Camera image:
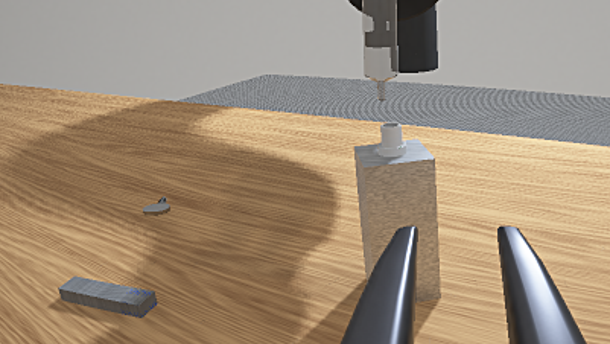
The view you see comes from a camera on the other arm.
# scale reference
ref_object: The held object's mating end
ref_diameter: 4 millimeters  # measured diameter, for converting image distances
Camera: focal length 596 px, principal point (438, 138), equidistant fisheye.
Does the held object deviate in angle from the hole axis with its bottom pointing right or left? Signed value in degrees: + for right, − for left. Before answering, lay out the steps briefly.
Bottom at (381, 100)
30 mm back along its center line: (380, 35)
If it were straight, that would be at (378, 35)
The difference has a component of 2.1 px right
At about 2.22 px/mm, that's 2.1 / 2.22 = 0.9 mm
Its back end leans asin(0.9 / 30) = 2° that way, so its bottom points left
So: -2
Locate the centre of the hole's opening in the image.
(390, 125)
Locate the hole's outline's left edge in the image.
(383, 125)
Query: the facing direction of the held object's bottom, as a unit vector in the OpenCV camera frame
[0.01, 0.96, 0.29]
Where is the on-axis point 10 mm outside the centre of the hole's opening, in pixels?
(389, 104)
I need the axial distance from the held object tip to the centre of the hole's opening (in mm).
13.3 mm
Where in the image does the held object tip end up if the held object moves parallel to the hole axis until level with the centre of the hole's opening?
(383, 127)
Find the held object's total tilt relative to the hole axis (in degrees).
2°
